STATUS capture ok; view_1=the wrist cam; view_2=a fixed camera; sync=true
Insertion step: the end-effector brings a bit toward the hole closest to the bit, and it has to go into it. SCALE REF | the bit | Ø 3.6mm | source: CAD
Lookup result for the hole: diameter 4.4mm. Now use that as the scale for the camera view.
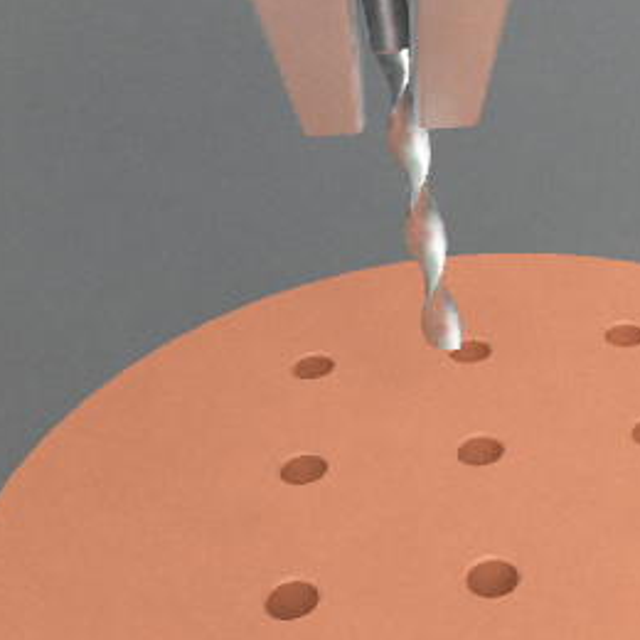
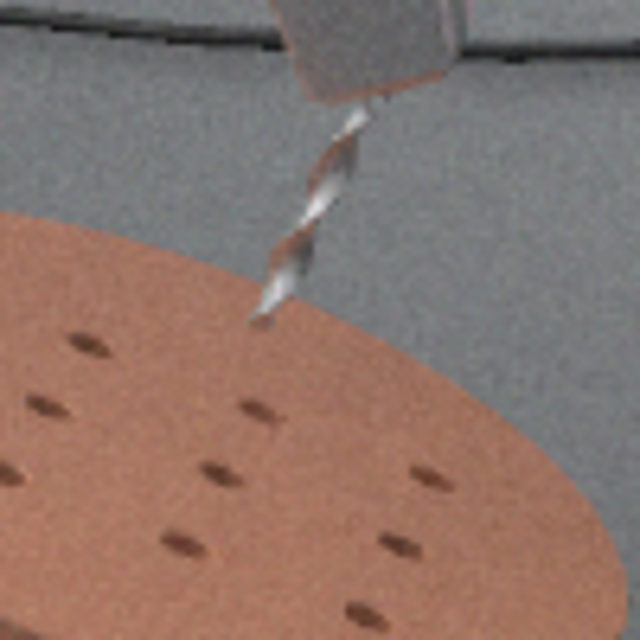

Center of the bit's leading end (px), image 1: [444, 344]
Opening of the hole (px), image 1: [479, 448]
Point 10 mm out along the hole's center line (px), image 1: [471, 360]
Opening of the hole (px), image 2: [225, 475]
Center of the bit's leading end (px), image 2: [258, 326]
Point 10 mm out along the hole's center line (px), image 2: [262, 377]
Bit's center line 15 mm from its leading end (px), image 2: [329, 176]
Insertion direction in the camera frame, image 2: [-0.25, 0.84, 0.48]
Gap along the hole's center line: 13 mm
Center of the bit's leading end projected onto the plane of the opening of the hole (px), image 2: [209, 457]
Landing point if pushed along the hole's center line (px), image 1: [456, 465]

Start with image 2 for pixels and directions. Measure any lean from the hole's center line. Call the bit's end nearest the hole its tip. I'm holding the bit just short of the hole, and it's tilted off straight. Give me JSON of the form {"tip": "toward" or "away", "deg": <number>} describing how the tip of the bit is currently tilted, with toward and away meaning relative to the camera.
{"tip": "toward", "deg": 3}

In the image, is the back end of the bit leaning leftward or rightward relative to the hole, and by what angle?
Rightward, 4°

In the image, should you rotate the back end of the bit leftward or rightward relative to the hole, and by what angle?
Leftward, 4°

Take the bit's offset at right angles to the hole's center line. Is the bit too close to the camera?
No.

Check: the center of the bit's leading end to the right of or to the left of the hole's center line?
Left
